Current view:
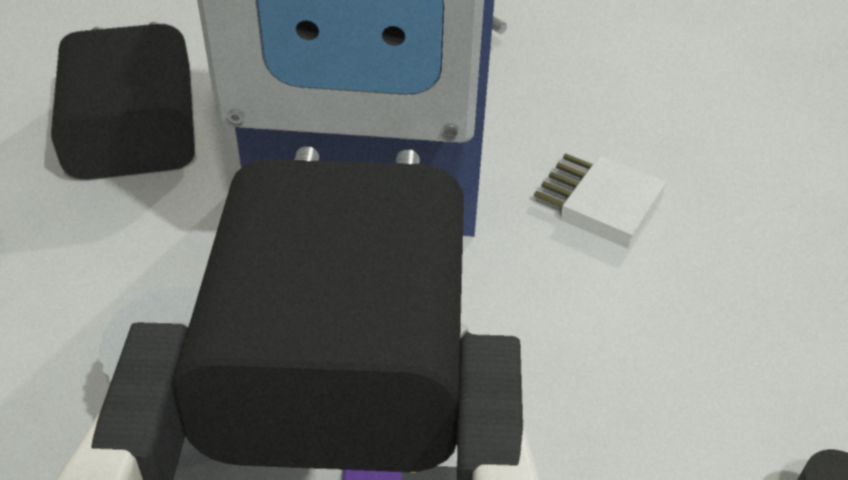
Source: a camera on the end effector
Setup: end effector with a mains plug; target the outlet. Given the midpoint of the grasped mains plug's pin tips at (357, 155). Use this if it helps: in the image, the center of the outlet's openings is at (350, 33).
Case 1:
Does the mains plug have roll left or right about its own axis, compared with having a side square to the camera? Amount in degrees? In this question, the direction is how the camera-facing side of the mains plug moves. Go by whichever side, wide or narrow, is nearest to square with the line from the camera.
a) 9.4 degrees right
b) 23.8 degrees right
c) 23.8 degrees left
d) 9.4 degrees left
d

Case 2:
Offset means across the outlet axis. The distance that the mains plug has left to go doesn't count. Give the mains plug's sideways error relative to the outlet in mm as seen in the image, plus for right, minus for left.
+6.5 mm

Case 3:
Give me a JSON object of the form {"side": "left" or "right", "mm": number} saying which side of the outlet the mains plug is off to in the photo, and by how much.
{"side": "right", "mm": 6.5}

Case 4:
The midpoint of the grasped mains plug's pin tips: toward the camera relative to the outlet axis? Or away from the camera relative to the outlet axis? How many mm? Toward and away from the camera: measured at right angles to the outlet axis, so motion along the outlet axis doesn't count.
Toward, 2.8 mm

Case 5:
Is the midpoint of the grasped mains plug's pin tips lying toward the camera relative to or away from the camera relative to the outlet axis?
Toward

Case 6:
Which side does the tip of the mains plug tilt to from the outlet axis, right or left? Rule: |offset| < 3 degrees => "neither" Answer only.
neither

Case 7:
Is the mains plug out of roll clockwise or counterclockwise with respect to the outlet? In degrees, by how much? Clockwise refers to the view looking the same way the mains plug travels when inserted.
Counterclockwise, 1.3 degrees

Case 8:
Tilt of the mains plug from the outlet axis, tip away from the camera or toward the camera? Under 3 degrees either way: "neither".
Away

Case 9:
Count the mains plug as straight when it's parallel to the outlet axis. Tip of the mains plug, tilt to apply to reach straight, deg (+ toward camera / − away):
4.1°
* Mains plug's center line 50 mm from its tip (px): (326, 358)
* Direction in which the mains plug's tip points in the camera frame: [0.05, -0.68, 0.73]
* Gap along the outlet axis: 41.3 mm
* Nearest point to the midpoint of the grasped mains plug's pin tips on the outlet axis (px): (322, 159)
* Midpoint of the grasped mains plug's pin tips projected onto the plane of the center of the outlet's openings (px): (381, 29)
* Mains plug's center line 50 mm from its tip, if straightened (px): (317, 371)
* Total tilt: 4.3 degrees
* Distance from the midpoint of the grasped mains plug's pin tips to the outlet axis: 7.1 mm
